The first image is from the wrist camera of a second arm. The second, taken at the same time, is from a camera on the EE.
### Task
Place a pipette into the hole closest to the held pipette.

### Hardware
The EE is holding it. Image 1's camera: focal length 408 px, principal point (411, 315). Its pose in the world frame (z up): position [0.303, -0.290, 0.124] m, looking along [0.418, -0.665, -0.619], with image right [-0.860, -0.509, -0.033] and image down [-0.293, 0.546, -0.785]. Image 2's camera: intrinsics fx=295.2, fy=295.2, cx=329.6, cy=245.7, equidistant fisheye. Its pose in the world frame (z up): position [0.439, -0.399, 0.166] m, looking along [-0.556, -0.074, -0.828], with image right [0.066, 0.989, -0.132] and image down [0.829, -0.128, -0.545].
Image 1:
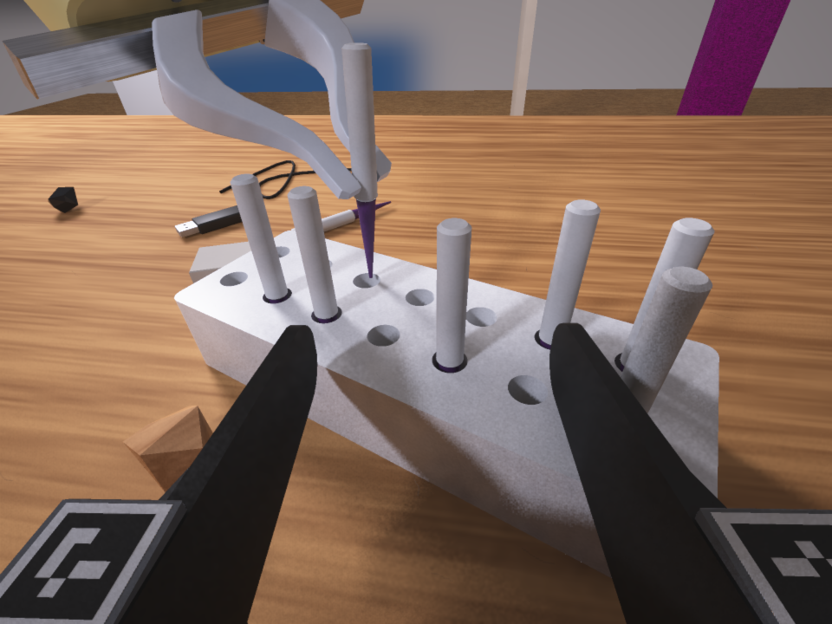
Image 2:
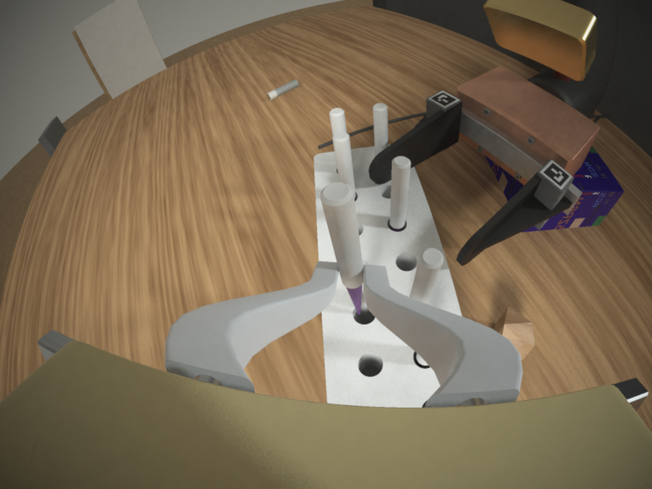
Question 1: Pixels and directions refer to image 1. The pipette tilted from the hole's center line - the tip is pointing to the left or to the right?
Left
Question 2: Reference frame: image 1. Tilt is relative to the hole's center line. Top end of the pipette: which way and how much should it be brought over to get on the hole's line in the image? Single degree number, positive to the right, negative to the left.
-2°
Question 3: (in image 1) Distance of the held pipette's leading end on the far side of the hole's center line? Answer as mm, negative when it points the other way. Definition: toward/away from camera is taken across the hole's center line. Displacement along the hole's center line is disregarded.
1.6
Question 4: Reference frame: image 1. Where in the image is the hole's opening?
(366, 280)
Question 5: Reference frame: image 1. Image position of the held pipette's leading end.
(370, 277)
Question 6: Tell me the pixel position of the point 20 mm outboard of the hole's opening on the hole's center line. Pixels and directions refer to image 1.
(361, 235)
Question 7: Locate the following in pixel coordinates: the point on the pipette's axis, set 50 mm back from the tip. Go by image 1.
(362, 148)
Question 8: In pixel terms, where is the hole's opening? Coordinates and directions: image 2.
(364, 313)
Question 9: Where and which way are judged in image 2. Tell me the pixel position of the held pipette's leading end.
(359, 313)
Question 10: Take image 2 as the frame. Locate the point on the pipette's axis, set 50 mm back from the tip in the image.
(348, 255)
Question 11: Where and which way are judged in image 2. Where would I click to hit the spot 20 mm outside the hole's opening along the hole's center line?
(363, 296)
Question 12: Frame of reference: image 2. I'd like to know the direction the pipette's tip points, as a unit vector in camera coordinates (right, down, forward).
[0.15, 0.57, 0.81]
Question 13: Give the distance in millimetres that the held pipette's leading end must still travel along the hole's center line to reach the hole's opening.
0.2 mm
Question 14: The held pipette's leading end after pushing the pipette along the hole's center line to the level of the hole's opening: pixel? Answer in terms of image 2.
(359, 313)
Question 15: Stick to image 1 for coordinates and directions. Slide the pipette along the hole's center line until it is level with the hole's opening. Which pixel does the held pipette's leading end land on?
(370, 277)
